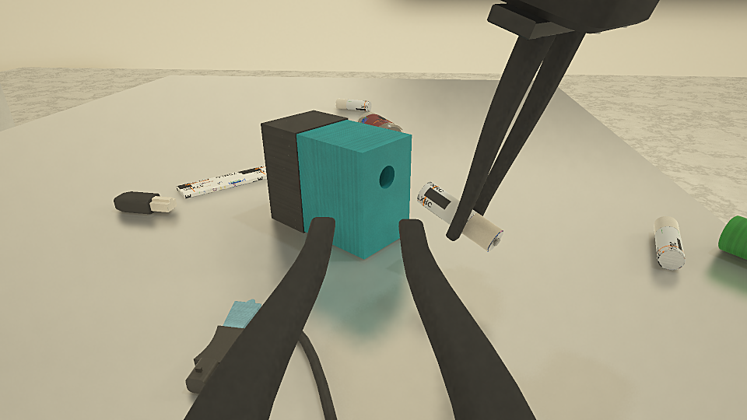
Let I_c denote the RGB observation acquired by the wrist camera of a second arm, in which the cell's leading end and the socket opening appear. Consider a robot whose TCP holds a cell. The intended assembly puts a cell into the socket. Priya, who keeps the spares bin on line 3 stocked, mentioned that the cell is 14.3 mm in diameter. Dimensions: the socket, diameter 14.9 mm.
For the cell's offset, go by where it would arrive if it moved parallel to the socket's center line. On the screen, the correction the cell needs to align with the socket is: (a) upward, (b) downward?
(a) upward
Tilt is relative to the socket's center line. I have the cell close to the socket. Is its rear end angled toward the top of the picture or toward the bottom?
Bottom
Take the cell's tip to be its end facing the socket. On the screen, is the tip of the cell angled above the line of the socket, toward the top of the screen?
Yes
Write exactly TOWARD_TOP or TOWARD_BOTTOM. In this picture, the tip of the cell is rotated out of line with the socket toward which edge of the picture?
TOWARD_TOP
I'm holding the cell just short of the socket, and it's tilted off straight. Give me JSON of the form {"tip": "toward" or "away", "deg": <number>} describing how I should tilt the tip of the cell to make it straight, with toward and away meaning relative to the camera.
{"tip": "away", "deg": 9}
